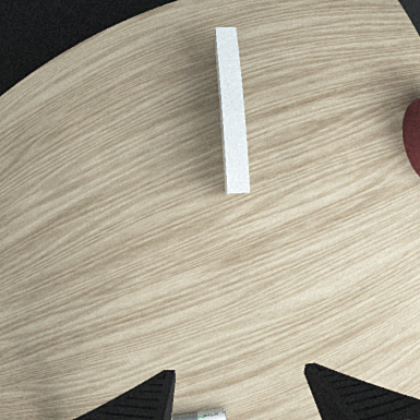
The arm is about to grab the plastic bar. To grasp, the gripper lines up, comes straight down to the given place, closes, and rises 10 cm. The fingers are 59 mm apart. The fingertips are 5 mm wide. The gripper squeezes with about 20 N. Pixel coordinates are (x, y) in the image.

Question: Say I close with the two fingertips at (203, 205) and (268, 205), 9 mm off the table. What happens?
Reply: The fingers miss it, and close on air.
